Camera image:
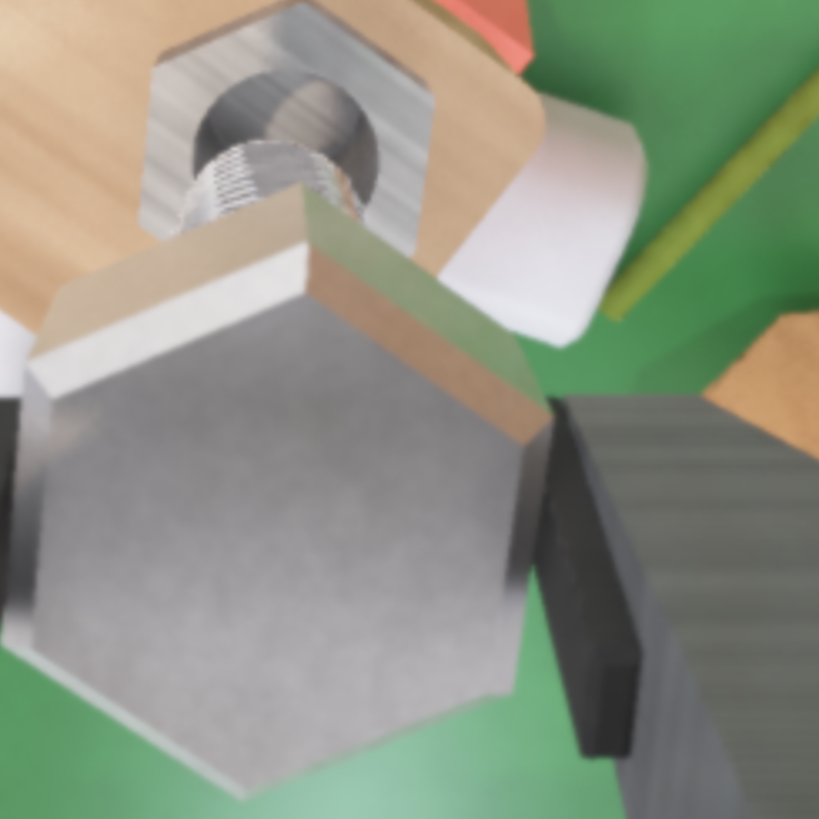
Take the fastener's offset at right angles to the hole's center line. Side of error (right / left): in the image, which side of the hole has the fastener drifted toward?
Left
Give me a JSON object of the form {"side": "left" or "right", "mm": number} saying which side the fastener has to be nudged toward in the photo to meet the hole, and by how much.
{"side": "right", "mm": 1}
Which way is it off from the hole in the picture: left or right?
Left
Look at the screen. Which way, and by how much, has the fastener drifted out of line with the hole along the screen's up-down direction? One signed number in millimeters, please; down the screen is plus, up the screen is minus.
+2 mm
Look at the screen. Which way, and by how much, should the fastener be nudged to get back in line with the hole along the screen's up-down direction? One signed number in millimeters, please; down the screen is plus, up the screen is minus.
-2 mm
